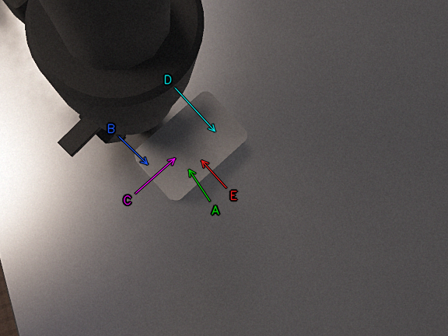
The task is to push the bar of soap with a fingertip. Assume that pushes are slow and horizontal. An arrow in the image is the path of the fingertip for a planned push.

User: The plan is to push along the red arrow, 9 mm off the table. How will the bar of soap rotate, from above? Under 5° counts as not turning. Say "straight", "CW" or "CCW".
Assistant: straight
